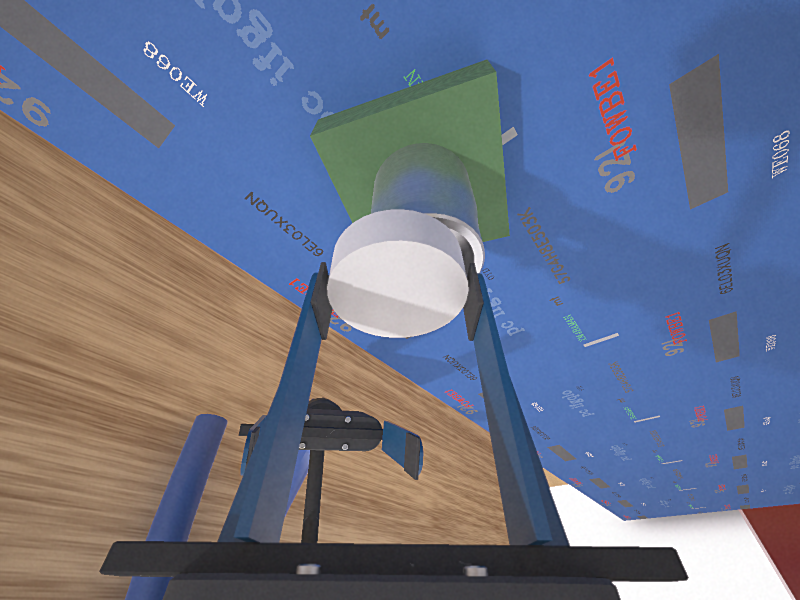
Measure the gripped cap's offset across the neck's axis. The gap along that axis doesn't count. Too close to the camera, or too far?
Too close.

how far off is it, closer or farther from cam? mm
closer, 3 mm

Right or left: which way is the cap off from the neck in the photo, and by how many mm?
Left, 13 mm

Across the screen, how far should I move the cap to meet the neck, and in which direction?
13 mm to the right

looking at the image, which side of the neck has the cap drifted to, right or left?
left
